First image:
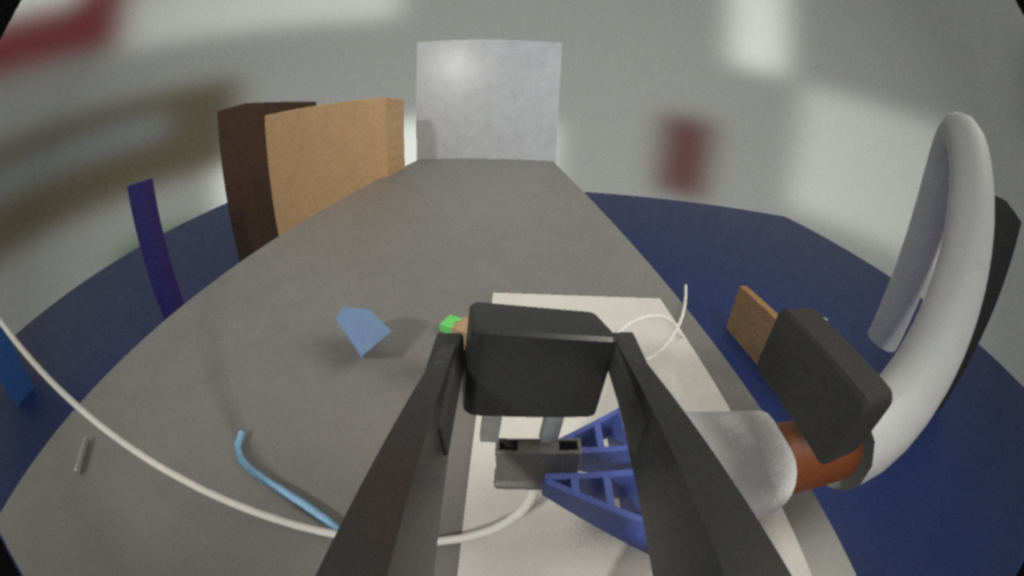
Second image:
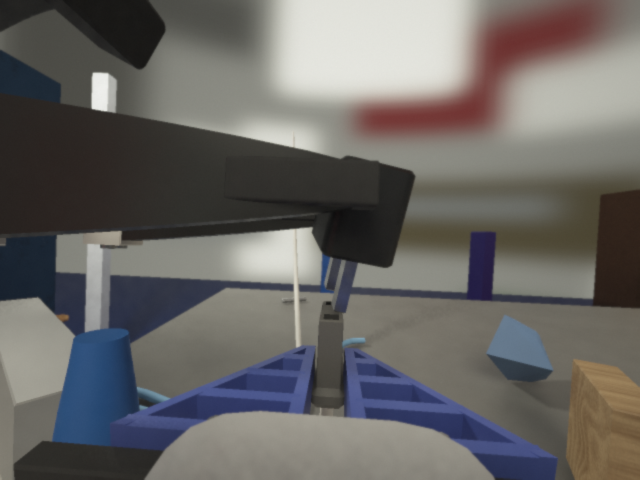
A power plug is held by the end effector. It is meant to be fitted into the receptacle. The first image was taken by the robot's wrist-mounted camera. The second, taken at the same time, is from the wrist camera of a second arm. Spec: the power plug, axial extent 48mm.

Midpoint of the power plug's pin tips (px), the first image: (518, 440)
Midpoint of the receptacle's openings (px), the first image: (538, 445)
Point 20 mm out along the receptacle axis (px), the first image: (540, 409)
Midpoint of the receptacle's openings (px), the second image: (331, 309)
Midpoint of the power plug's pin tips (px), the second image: (333, 297)
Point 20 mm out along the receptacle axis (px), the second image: (334, 251)
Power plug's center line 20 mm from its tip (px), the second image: (345, 245)
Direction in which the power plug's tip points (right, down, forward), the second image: [-0.22, 0.97, 0.14]
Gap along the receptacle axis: 0.28 cm
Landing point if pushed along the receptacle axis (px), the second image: (332, 305)
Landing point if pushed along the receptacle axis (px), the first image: (518, 444)

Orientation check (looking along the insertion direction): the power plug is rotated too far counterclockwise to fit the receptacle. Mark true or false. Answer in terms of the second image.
True

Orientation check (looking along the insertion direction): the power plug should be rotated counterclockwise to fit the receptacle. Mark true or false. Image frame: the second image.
False

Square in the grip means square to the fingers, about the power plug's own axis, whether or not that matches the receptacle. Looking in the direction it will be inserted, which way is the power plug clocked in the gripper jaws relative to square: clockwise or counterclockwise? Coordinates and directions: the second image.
Counterclockwise

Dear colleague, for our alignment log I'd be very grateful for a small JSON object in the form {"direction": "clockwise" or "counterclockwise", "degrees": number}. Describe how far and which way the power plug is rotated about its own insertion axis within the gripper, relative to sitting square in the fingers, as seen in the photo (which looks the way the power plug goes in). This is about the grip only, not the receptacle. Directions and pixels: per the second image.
{"direction": "counterclockwise", "degrees": 9.2}

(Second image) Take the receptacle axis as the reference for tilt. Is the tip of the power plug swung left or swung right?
It's swung left.

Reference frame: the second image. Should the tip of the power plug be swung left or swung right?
It should be swung right.

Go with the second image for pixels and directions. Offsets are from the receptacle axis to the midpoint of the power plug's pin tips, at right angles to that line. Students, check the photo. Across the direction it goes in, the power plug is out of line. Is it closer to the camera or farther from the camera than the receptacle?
Farther

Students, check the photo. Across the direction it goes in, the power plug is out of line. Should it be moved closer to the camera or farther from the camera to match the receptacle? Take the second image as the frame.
Closer

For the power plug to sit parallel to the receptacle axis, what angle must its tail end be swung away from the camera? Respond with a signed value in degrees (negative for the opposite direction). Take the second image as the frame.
8.6

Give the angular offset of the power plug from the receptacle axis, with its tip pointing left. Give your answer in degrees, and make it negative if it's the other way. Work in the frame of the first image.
8.3

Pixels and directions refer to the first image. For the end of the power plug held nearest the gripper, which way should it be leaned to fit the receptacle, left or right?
left
